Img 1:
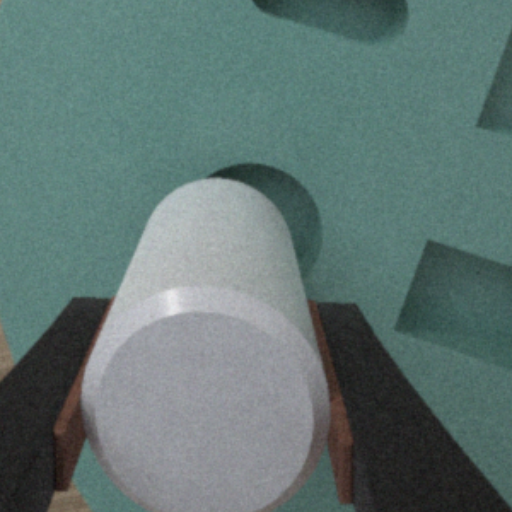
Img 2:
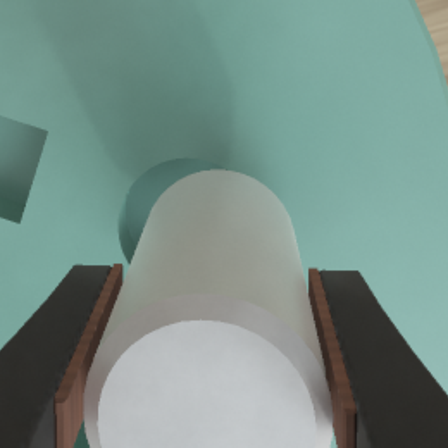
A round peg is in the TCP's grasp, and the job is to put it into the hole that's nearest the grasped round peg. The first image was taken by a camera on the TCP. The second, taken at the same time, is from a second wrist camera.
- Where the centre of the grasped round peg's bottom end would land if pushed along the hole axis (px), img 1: (219, 233)
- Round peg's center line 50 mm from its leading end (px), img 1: (203, 410)
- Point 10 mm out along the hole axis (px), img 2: (185, 245)
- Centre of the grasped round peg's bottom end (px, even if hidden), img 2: (219, 240)
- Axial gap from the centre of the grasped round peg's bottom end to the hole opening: 7.9 mm
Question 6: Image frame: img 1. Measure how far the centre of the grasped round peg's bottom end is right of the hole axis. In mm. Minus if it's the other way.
-5.3
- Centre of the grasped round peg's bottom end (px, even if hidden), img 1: (217, 249)
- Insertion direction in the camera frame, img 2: [0.06, -0.02, 1.00]
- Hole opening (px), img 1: (250, 232)
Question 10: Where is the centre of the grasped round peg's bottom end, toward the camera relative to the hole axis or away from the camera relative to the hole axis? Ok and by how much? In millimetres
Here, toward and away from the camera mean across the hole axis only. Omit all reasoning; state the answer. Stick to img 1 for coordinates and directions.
Away, 0.8 mm
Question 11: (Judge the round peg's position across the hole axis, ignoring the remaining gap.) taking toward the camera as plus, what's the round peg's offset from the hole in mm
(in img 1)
-0.8 mm
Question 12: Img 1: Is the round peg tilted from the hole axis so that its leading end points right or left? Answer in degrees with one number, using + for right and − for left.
-1
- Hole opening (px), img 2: (188, 228)
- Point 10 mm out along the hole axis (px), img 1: (250, 253)
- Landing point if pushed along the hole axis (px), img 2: (219, 226)
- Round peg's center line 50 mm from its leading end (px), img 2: (206, 418)
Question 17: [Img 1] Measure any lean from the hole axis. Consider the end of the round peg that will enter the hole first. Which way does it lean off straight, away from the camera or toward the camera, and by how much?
Away from the camera, 3°
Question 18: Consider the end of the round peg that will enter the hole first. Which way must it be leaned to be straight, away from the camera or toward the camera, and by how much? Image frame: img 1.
Toward the camera, 3°
